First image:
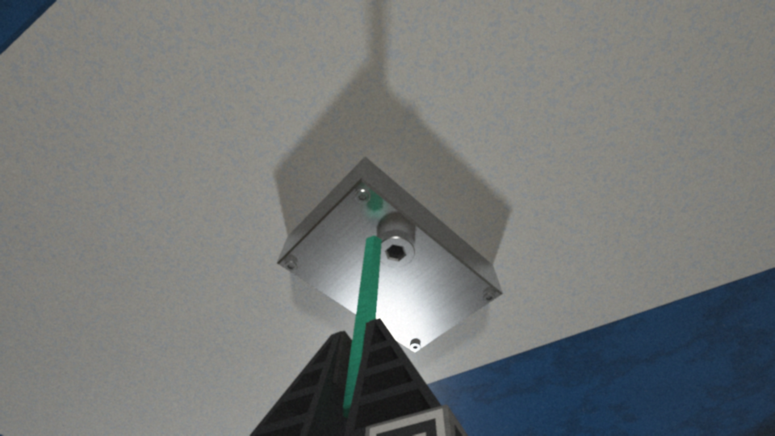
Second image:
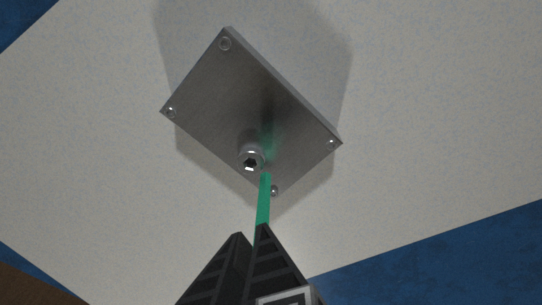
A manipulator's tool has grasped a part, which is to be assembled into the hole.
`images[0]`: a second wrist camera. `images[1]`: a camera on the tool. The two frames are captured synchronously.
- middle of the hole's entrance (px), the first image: x=395, y=253
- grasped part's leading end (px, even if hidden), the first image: x=373, y=242
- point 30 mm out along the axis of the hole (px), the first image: x=396, y=301
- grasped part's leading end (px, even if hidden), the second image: x=265, y=176
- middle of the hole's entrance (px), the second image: x=250, y=163
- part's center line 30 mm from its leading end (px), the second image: x=263, y=208
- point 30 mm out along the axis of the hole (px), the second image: x=244, y=192
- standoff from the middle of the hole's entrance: 2.1 mm
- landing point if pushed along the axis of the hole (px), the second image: x=265, y=174
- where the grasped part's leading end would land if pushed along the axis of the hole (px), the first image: x=374, y=239
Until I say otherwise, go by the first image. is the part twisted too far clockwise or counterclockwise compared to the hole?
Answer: clockwise
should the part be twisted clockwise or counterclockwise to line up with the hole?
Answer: counterclockwise
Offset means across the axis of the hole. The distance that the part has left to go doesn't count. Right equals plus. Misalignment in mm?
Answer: -9.8 mm
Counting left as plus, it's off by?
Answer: 9.8 mm
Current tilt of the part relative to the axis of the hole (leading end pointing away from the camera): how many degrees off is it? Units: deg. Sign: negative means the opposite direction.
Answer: +2
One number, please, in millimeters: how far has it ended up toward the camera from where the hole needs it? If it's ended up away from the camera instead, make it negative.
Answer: +7.3 mm
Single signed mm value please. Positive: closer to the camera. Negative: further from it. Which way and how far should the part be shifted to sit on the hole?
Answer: -7.3
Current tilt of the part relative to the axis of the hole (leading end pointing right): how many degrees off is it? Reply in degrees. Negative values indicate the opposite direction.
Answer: +1
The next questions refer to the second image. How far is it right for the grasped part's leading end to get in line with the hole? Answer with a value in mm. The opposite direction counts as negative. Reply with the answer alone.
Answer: -10.7
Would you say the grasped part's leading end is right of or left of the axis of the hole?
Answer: right
